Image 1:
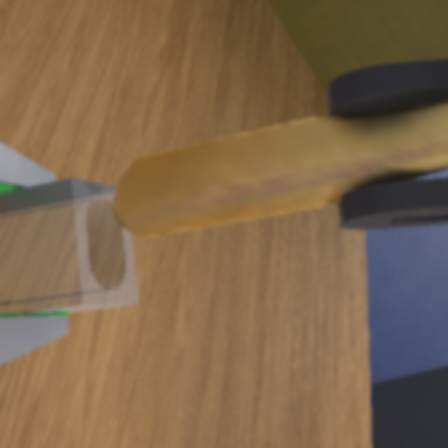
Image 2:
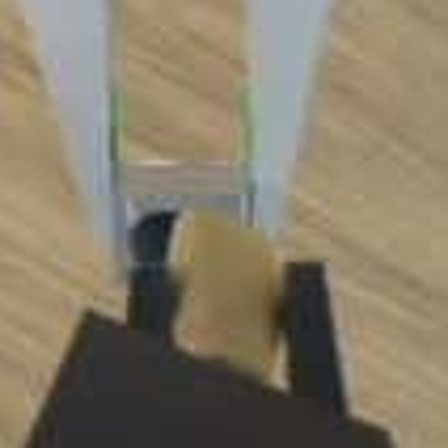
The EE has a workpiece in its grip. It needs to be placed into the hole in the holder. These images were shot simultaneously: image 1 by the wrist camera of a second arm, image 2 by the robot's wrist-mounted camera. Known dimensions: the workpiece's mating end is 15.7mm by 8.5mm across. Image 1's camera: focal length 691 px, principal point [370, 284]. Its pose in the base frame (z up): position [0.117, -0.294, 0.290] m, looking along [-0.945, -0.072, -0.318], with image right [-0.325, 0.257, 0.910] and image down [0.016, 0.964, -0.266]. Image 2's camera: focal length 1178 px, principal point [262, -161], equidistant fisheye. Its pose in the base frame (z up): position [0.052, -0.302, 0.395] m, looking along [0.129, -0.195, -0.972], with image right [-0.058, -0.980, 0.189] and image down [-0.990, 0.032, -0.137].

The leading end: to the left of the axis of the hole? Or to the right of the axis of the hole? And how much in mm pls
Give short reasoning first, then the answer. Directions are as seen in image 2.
Leading end at [223, 235], hole at [181, 240]
Gap along the axis ≈ 6.2 mm
Pushed straight in, it lands at [223, 227]
Its miss has a component of 41.7 px to the right
Scale that way ≈ 6.28 px/mm
Offset = 41.7 / 6.28 = 6.6 mm
So: 6.6 mm right
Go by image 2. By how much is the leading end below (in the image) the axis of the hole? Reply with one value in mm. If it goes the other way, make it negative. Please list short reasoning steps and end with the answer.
Leading end at [223, 235], hole at [181, 240]
Gap along the axis ≈ 6.2 mm
Pushed straight in, it lands at [223, 227]
Its miss has a component of 13.4 px toward the top of the picture
Scale that way ≈ 6.04 px/mm
Offset = 13.4 / 6.04 = 2.2 mm
So: -2.2
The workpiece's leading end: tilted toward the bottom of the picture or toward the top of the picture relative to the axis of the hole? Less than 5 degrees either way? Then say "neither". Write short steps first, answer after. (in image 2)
Leading end at [223, 235]
50 mm back along its center line: [228, 314]
If it were straight, that would be at [226, 323]
The difference has a component of 9.2 px toward the top of the picture
At about 8.33 px/mm, that's 9.2 / 8.33 = 1.1 mm
Its rear end leans asin(1.1 / 50) = 1° that way, so its leading end points toward the bottom of the picture
So: neither
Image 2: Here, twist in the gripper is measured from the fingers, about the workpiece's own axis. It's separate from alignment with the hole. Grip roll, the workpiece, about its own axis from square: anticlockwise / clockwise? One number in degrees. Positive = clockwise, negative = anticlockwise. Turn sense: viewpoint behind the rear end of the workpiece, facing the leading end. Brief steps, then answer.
Across its leading end, its midline runs from [195, 223] to [251, 247]
Square in the fingers, that would run from [193, 236] to [253, 234]
So it's rolled about 26° clockwise
So: 26
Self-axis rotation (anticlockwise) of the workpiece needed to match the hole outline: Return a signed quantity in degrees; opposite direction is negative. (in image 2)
26
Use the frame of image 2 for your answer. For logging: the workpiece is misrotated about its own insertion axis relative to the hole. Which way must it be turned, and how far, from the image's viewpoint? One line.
counterclockwise 26 degrees
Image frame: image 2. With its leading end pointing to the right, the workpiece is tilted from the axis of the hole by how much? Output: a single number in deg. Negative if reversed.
0
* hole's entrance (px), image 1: [106, 243]
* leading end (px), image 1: [124, 200]
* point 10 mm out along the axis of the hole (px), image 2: [179, 254]
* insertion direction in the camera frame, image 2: [-0.04, 0.13, 0.99]
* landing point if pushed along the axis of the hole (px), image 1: [95, 206]
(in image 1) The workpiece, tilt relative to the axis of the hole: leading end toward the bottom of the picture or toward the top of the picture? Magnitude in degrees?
1 degree down
